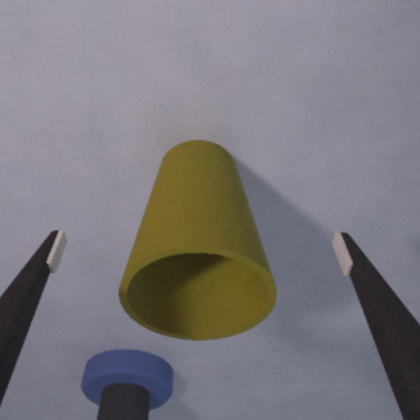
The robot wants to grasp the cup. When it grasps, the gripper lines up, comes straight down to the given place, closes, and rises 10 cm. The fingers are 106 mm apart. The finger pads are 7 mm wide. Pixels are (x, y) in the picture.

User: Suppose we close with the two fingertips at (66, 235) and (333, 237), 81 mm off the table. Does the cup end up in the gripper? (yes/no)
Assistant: no
